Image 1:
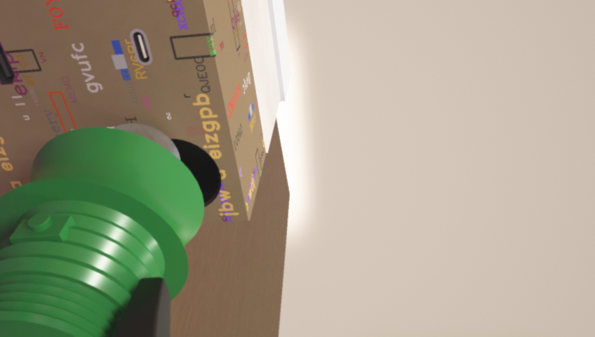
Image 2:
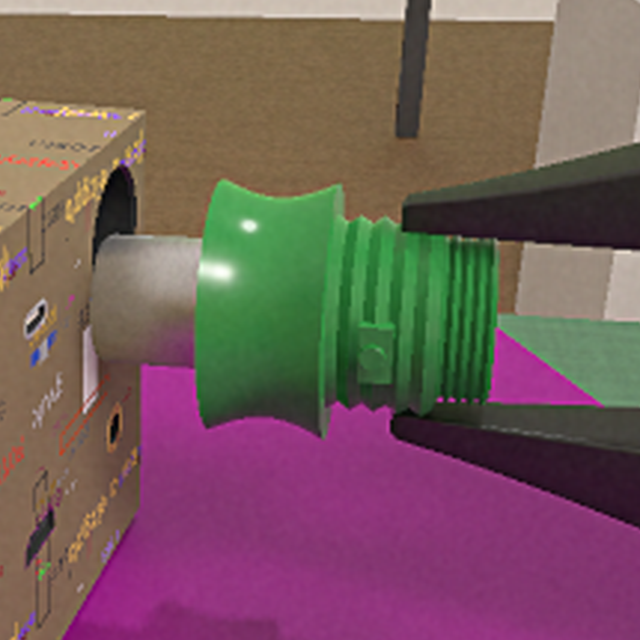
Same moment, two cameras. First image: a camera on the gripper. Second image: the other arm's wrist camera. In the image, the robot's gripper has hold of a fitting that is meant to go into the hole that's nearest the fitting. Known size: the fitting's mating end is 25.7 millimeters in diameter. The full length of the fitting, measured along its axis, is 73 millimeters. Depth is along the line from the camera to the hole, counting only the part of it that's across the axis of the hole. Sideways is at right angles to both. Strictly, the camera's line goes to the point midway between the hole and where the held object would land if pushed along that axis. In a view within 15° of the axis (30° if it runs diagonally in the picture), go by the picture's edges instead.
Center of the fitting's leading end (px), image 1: [142, 155]
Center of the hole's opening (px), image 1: [178, 176]
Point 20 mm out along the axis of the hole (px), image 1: [159, 212]
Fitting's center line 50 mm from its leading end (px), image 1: [81, 273]
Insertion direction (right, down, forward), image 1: [0.07, -0.53, 0.84]
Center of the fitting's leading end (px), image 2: [105, 298]
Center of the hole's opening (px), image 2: [115, 236]
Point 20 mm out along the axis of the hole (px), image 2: [211, 246]
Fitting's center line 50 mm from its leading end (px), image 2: [362, 313]
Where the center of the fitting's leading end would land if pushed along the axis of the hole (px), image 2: [99, 297]
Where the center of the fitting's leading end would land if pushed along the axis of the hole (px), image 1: [143, 153]
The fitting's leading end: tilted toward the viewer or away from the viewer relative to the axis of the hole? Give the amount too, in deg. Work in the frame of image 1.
Toward, 1.9°
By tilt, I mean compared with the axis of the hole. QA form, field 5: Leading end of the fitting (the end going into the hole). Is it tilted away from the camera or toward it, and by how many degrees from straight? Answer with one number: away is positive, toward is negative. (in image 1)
-1.9°
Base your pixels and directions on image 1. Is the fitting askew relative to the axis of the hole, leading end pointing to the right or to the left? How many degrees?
Left, 4.6°
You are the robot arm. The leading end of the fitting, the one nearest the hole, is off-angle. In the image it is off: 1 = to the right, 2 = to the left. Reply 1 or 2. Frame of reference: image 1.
2
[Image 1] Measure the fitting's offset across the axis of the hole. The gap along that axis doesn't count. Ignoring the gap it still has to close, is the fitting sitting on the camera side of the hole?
Yes
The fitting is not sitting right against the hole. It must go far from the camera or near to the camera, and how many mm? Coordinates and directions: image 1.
Far from the camera, by 1.4 mm.
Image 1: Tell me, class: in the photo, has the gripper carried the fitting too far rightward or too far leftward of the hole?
It has carried it too far leftward.
